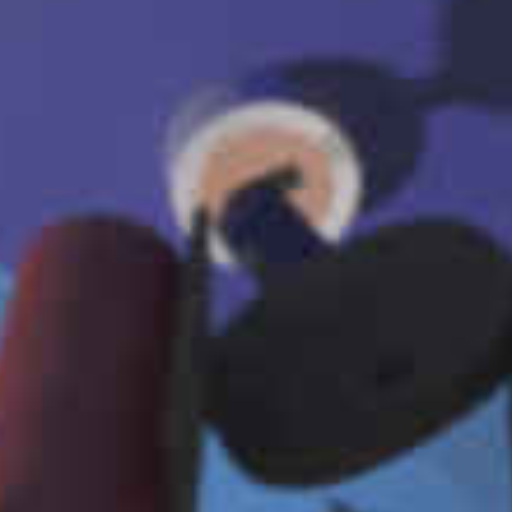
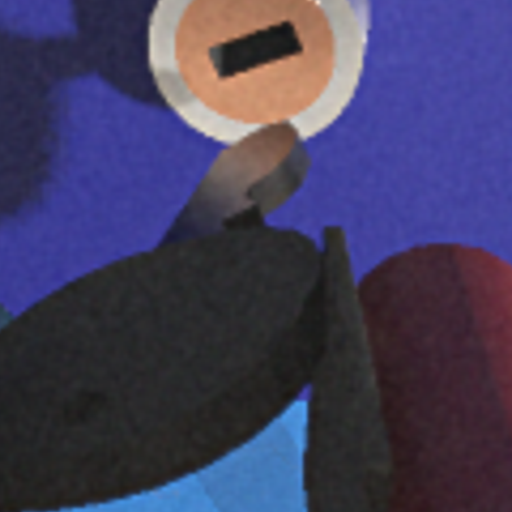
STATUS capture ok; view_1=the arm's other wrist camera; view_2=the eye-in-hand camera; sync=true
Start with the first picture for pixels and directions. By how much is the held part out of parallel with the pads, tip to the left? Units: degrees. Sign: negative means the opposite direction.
20

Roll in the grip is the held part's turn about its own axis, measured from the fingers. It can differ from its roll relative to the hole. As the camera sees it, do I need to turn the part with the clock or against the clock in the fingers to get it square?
with

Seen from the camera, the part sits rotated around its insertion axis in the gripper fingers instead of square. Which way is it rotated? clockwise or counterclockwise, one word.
counterclockwise

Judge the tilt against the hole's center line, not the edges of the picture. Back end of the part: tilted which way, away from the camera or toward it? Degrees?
Toward the camera, 3°

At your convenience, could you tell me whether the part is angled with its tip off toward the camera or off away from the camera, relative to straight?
Away

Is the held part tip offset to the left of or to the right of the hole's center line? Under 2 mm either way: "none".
left

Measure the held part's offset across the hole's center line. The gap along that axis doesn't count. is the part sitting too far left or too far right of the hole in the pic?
too far left

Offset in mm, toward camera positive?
3.7 mm

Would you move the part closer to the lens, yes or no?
No

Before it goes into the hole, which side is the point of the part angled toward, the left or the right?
It's angled toward the left.

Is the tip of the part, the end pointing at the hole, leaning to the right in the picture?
No
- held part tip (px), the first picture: (241, 207)
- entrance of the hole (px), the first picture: (265, 188)
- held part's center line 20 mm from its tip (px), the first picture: (312, 290)
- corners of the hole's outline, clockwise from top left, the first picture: (223, 193), (294, 159), (308, 184), (237, 218)
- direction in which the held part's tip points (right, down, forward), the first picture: [-0.31, -0.33, 0.89]
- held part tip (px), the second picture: (280, 137)
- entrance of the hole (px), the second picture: (254, 49)
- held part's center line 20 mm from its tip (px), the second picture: (195, 269)
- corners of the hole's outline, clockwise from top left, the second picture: (205, 48), (290, 18), (304, 51), (220, 80)
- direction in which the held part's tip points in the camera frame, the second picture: [0.30, -0.60, 0.74]
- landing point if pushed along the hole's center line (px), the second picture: (293, 88)
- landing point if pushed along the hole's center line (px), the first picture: (230, 160)
